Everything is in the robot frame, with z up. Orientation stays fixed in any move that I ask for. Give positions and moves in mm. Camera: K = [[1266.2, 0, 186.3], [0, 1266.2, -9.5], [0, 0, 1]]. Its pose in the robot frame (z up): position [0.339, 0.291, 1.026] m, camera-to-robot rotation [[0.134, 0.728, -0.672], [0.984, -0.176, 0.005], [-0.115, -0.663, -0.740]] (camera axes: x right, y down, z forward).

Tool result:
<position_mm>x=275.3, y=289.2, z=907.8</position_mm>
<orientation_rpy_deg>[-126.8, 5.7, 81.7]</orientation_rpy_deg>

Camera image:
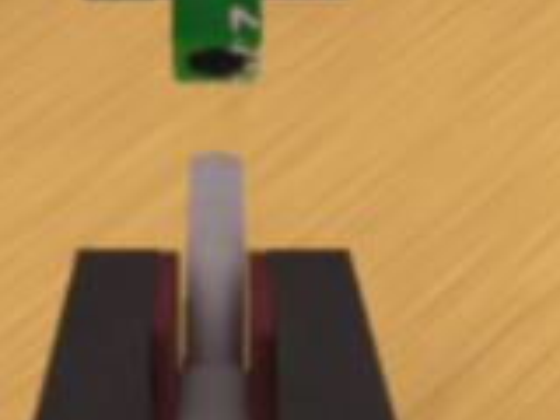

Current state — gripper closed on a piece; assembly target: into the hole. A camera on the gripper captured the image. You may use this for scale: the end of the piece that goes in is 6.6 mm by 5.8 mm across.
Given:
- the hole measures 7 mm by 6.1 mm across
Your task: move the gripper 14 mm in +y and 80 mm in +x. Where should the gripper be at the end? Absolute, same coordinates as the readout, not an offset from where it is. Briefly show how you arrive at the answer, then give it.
Now at x=275.3, y=289.2, z=907.8
Move by x=80.0, y=14.0, z=0.0
x: 275.3 + 80.0 = 355.3
y: 289.2 + 14.0 = 303.2
z: 907.8 + 0.0 = 907.8
Answer: x=355.3, y=303.2, z=907.8

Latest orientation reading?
[-126.8, 5.7, 81.7]
